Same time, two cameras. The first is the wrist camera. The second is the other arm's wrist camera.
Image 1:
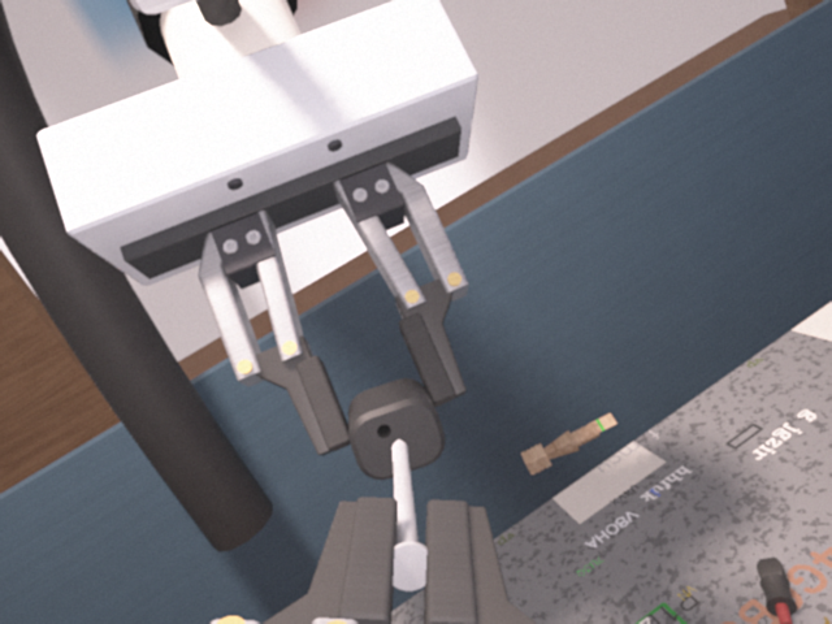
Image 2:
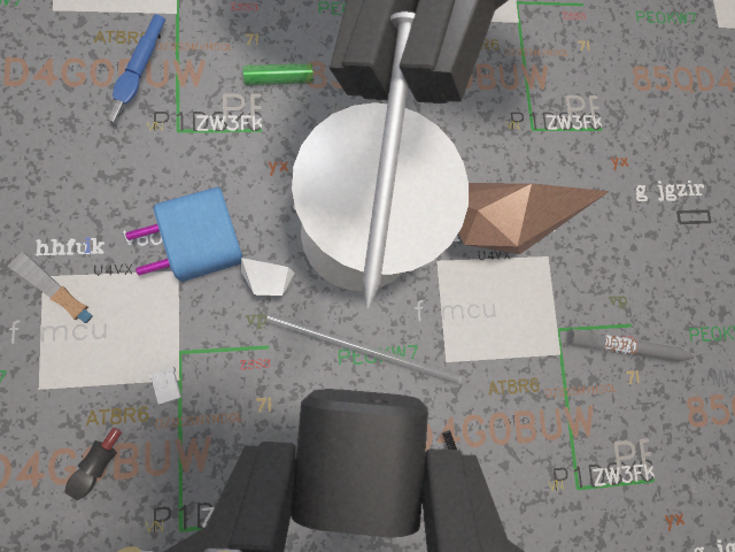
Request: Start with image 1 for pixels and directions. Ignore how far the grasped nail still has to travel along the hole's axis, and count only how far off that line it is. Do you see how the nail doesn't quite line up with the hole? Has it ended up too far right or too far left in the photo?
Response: It's ended up too far right.
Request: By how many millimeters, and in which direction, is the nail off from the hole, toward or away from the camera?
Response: 3 mm toward the camera
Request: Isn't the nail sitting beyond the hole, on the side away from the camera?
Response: No
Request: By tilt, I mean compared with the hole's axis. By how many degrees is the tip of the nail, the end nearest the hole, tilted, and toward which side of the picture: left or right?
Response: 3.7° to the right
